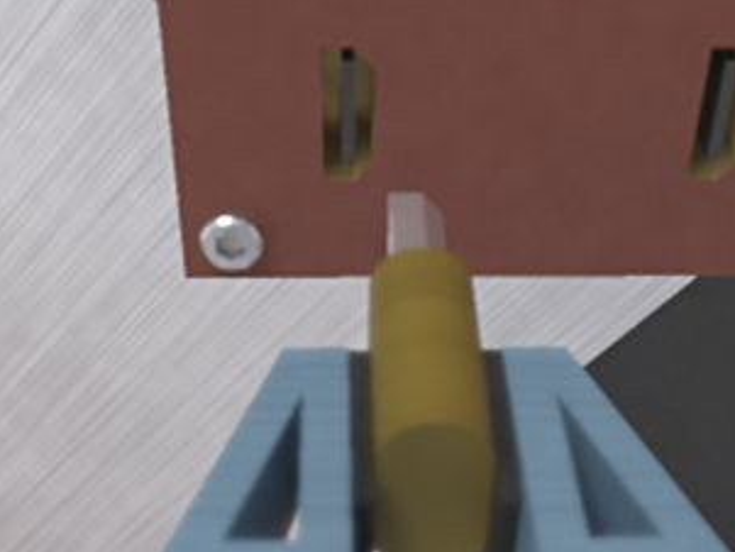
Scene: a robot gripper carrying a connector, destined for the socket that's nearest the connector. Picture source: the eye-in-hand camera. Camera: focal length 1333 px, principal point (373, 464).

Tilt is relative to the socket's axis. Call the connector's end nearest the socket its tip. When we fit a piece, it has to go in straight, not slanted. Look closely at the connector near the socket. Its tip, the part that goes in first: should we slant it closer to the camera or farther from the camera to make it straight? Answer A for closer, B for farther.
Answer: B
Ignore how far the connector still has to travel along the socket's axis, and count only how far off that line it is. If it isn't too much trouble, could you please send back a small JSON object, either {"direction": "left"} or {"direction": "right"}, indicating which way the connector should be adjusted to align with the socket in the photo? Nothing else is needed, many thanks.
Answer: {"direction": "left"}
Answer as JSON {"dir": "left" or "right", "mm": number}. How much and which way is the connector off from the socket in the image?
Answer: {"dir": "right", "mm": 5.5}
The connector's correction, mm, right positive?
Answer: -5.5 mm
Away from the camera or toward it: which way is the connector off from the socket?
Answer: away
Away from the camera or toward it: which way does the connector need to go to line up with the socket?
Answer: toward
